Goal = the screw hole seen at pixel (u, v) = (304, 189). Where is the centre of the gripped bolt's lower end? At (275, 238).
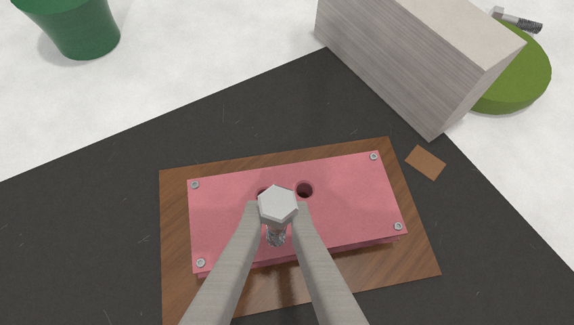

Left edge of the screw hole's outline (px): (296, 188)
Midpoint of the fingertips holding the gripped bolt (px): (276, 211)
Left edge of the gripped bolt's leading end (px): (266, 237)
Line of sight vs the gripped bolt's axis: 19°
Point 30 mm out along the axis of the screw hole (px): (308, 171)
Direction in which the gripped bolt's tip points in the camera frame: [-0.05, 0.52, 0.85]
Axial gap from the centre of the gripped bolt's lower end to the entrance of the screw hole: 12.2 mm
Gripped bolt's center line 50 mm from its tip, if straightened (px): (276, 211)
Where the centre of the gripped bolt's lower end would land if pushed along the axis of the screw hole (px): (275, 243)

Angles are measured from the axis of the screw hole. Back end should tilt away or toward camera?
toward

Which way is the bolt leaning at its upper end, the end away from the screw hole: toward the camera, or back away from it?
Back away from it

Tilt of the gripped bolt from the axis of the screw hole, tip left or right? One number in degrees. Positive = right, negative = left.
0

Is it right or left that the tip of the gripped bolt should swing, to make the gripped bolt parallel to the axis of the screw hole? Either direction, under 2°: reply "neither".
neither

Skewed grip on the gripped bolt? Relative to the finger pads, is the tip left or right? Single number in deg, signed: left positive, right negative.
+1

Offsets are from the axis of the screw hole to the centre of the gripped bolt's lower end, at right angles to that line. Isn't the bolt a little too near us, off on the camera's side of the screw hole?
Yes

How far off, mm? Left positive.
14.4 mm
